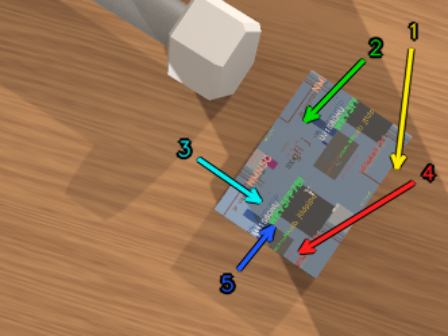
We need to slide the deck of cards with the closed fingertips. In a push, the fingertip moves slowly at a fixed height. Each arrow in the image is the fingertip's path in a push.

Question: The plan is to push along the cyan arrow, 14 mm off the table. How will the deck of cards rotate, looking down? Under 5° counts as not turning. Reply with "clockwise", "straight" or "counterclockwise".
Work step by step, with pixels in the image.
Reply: The push goes from (199, 159) to (259, 200).
In the image, it goes mostly right.
The center of mass is at (313, 176).
The push's line passes below the center of mass.
Pushing right, below the center of mass, turns it counterclockwise.
Answer: counterclockwise
